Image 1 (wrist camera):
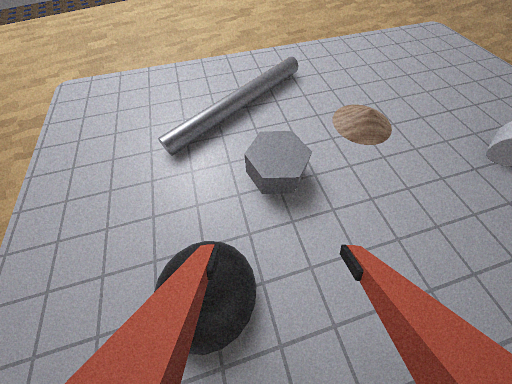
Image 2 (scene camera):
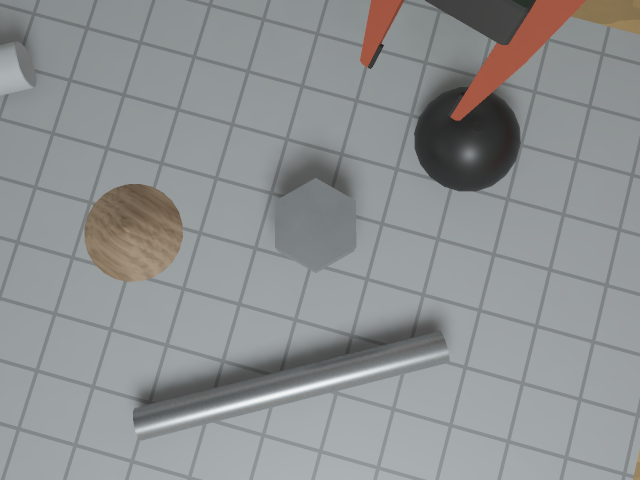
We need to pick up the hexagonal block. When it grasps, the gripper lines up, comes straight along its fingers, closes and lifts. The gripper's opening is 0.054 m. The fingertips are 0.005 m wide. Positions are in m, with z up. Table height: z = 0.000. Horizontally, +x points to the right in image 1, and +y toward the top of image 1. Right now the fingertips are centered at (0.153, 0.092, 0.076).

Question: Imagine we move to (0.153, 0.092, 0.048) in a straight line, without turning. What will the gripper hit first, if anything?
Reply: Nothing
